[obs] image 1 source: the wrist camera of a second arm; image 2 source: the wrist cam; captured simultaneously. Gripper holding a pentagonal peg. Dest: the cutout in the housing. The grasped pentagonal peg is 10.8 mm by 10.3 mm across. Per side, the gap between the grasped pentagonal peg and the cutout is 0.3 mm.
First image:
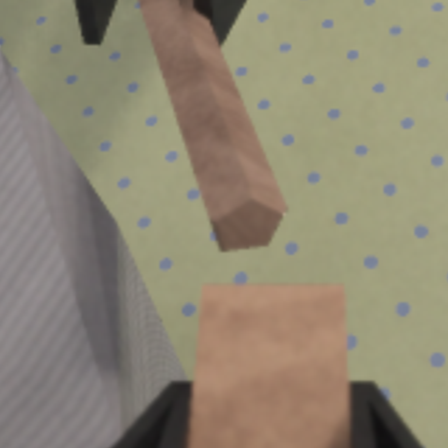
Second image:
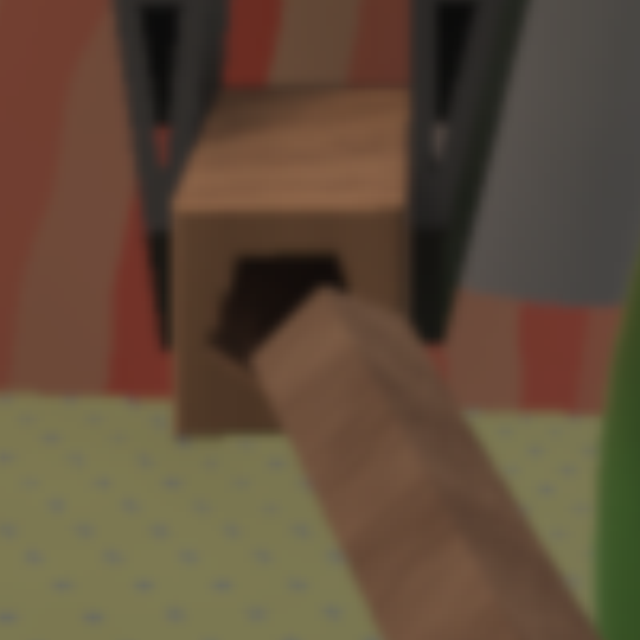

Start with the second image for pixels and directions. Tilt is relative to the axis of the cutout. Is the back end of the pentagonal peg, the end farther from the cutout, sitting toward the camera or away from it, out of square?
Away from it
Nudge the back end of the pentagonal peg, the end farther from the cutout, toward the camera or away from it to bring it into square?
Toward the camera
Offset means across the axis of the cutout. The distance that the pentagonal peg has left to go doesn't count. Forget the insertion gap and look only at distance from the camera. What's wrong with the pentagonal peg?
Too close to the camera.
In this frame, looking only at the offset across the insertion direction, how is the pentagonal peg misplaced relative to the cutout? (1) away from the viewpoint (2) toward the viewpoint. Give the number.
2
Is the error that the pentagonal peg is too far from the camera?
No
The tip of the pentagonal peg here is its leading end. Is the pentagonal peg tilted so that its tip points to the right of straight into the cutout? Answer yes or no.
no
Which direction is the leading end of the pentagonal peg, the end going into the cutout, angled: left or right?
left
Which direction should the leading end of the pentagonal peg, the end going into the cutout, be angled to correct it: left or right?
right
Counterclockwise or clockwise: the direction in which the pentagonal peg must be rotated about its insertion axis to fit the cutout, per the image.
counterclockwise
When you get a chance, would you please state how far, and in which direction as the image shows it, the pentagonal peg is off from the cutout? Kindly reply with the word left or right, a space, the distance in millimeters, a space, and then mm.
right 3.3 mm
